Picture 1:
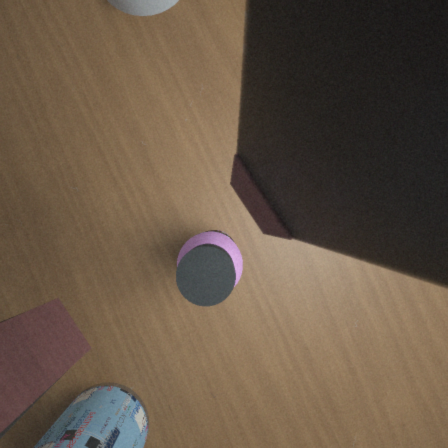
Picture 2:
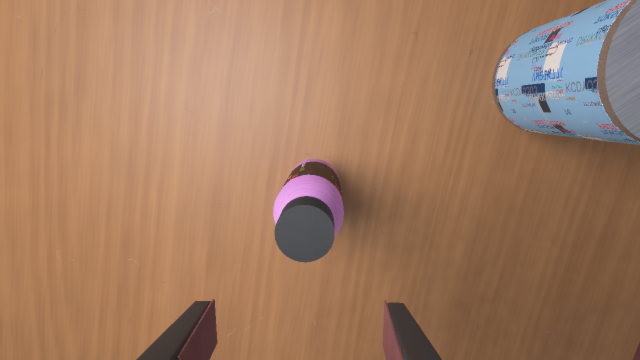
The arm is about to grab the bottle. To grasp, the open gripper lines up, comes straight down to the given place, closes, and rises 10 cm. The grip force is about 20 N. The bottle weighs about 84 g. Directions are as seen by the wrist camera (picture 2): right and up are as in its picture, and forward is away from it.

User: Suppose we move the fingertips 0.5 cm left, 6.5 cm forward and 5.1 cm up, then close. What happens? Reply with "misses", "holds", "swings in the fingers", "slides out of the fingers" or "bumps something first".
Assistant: slides out of the fingers

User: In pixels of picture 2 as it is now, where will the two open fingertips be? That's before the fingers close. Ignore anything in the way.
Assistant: (241, 176) and (352, 176)

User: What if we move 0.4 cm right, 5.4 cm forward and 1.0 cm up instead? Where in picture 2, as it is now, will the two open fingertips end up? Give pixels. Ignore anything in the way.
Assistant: (254, 259) and (371, 259)

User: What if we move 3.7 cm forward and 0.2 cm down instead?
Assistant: (239, 294) and (369, 296)

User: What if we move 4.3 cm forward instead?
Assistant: (242, 285) and (367, 286)

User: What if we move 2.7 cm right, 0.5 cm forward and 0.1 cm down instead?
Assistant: (293, 319) and (455, 321)

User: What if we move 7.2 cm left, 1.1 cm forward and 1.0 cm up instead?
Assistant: (34, 283) and (186, 284)
